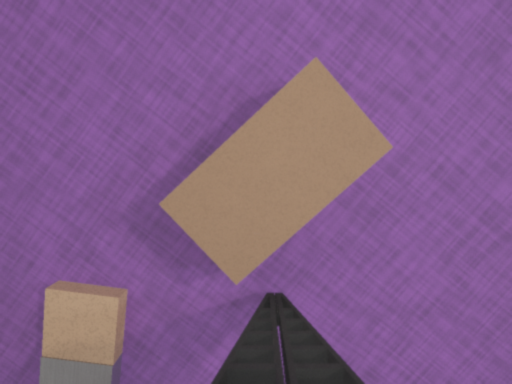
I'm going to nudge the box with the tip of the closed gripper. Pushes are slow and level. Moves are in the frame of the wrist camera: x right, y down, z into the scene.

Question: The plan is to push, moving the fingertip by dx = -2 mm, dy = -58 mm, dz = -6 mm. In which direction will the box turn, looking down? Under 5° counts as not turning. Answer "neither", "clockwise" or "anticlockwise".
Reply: clockwise
